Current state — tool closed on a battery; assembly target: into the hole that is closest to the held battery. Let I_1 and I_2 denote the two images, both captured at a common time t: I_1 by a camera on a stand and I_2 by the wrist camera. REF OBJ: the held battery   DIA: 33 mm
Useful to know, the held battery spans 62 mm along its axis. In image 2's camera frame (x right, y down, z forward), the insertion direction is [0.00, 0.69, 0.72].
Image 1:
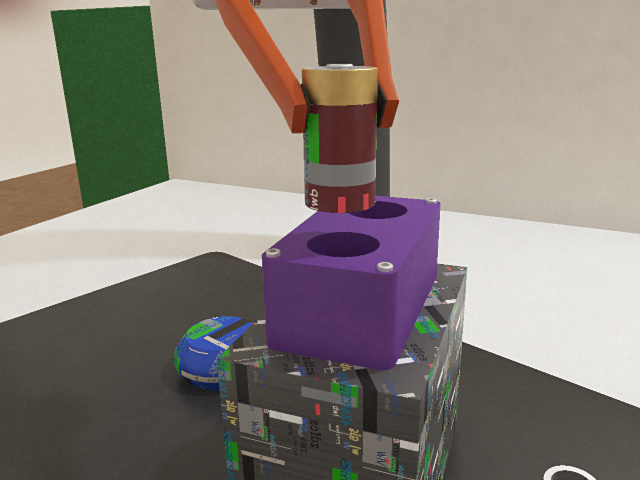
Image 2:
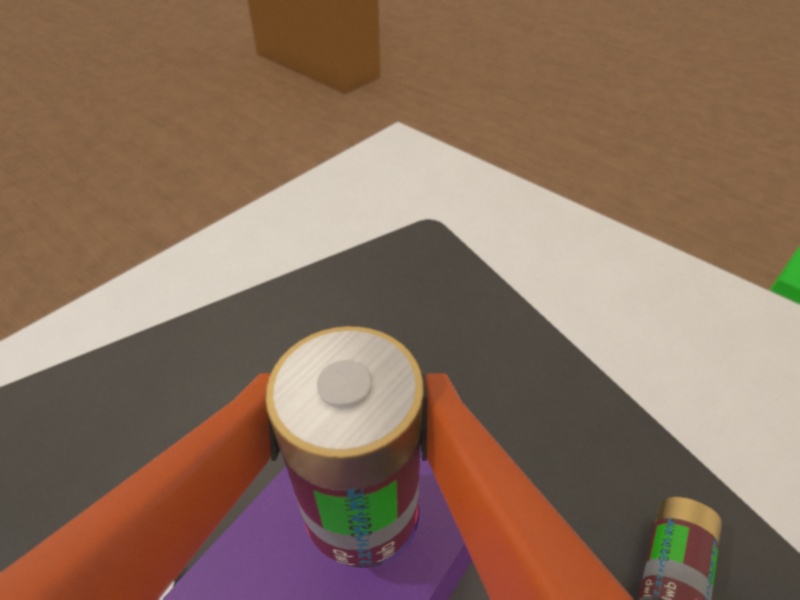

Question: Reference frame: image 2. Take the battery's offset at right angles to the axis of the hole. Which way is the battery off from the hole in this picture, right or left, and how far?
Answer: Left, 1.3 mm
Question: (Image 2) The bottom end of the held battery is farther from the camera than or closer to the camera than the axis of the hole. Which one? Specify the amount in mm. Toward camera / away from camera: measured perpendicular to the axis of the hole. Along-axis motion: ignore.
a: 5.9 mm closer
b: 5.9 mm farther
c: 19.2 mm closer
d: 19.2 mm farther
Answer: a
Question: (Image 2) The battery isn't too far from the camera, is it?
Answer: No, it isn't.
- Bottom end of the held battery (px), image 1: (339, 203)
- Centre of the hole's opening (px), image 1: (343, 243)
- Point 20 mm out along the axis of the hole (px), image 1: (342, 202)
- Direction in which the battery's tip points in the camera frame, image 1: [0.01, 0.94, 0.33]
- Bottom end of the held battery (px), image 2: (361, 506)
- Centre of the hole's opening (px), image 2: (366, 511)
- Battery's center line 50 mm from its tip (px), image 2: (348, 413)
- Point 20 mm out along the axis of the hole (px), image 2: (363, 483)
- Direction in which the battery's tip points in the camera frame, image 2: [0.01, 0.69, 0.73]
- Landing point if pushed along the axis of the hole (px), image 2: (364, 530)
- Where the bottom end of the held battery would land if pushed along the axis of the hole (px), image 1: (340, 239)
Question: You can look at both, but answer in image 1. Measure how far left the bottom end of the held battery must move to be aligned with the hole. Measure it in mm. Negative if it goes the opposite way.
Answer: -1.4
